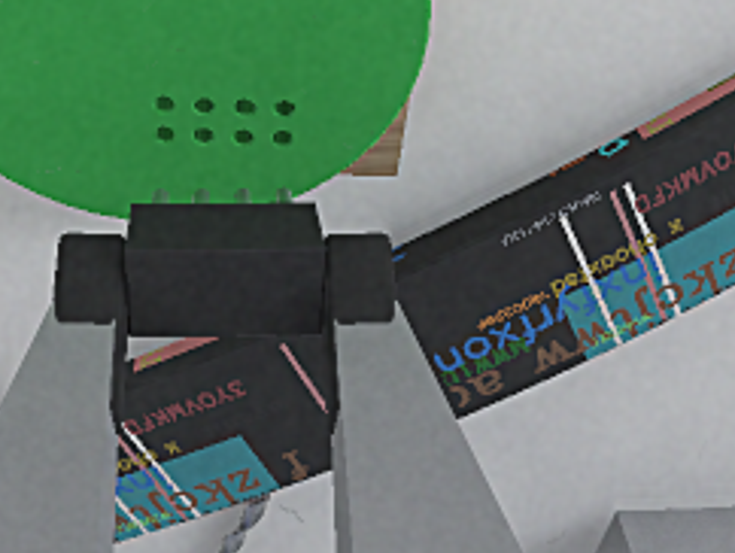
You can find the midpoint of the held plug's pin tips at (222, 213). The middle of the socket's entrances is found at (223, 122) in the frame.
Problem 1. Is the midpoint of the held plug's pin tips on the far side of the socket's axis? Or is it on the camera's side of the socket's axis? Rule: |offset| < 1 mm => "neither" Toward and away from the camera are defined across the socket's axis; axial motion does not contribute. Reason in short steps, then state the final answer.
Leading end at (222, 213), socket at (223, 122)
Gap along the axis ≈ 9.2 mm
Pushed straight in, it lands at (224, 163)
Its miss has a component of 40.9 px away from the camera
Scale that way ≈ 5.67 px/mm
Offset = 40.9 / 5.67 = 7.2 mm
Answer: far side

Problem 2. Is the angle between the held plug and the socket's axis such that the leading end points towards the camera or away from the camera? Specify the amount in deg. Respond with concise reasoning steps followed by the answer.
Leading end at (222, 213)
20 mm back along its center line: (225, 292)
If it were straight, that would be at (216, 339)
The difference has a component of 38.6 px towards the camera
At about 5.54 px/mm, that's 38.6 / 5.54 = 7.0 mm
Its back end leans asin(7.0 / 20) = 20° that way, so its leading end points away from the camera
Answer: 20° away

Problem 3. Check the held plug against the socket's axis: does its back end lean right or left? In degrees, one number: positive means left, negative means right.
-2

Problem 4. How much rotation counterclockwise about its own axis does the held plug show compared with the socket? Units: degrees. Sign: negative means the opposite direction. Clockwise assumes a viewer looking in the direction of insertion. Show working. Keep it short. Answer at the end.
Across its leading end, its midline runs from (155, 214) to (289, 212)
Matched to the socket, that would run from (155, 212) to (289, 214)
So it's rolled about 2° counterclockwise
Answer: 2
